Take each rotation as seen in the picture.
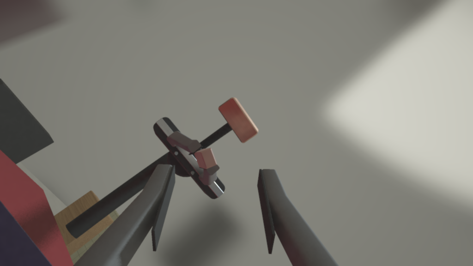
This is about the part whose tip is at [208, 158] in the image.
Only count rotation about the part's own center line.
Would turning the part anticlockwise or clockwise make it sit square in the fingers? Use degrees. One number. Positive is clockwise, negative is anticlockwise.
-19
